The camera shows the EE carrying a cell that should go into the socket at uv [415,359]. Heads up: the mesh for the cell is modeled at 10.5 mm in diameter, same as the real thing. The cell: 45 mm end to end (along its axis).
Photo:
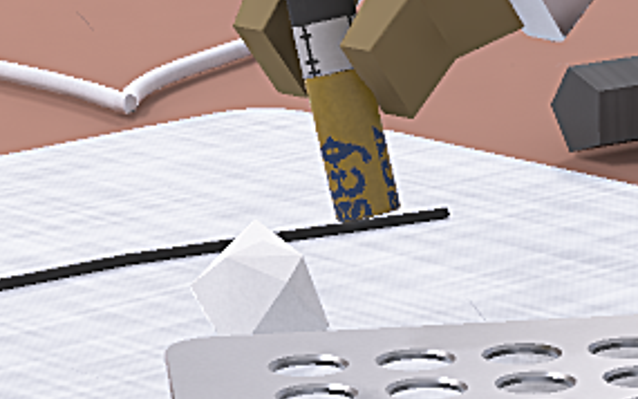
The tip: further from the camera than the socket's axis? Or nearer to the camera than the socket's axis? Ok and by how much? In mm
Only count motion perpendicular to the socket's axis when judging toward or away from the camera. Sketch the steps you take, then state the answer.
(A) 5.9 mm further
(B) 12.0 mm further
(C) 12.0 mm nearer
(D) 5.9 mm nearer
Tip at (369, 215), socket at (415, 359)
Gap along the axis ≈ 20.6 mm
Pushed straight in, it lands at (373, 340)
Its miss has a component of 19.9 px further from the camera
Scale that way ≈ 1.66 px/mm
Offset = 19.9 / 1.66 = 12.0 mm
Answer: B
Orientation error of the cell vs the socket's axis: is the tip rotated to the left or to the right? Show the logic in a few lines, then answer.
Tip at (369, 215)
30 mm back along its center line: (326, 29)
If it were straight, that would be at (362, 29)
The difference has a component of 35.8 px to the left
At about 6.37 px/mm, that's 35.8 / 6.37 = 5.6 mm
Its back end leans asin(5.6 / 30) = 11° that way, so its tip points to the right
Answer: right
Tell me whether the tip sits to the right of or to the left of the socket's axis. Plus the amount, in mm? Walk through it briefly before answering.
Tip at (369, 215), socket at (415, 359)
Gap along the axis ≈ 20.6 mm
Pushed straight in, it lands at (373, 340)
Its miss has a component of 41.0 px to the left
Scale that way ≈ 6.29 px/mm
Offset = 41.0 / 6.29 = 6.5 mm
Answer: left, 6.5 mm
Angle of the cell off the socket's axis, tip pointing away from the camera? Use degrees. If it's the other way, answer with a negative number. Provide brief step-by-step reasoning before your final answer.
If it were straight, the cell would be seen about 77° from end-on
It's seen about 86° from end-on
Its back end leans 86 - 77 = 9° further from the camera, so its tip points nearer to the camera
Answer: -9
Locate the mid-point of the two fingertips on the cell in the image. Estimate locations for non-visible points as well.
(323, 72)
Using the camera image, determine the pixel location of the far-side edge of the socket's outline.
(414, 349)
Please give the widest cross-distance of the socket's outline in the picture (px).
73 px
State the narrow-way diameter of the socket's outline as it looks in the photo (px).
19 px
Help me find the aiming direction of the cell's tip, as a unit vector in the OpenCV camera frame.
[0.21, 0.96, 0.17]
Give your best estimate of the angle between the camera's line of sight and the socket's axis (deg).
75°
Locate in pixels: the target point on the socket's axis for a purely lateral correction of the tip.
(411, 232)
